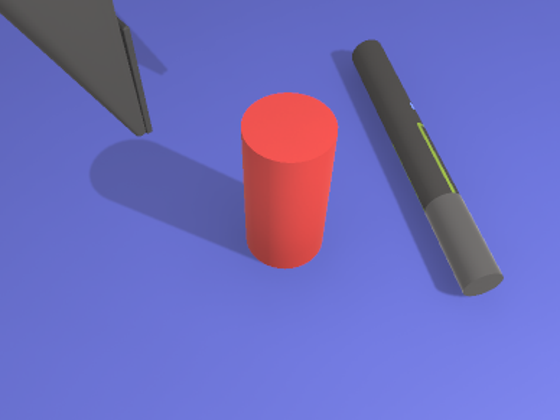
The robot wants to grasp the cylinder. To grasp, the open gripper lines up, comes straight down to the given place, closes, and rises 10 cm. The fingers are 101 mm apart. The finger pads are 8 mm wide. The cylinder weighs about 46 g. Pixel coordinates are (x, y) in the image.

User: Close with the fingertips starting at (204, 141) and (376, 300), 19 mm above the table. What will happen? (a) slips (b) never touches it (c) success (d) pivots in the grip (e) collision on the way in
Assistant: c
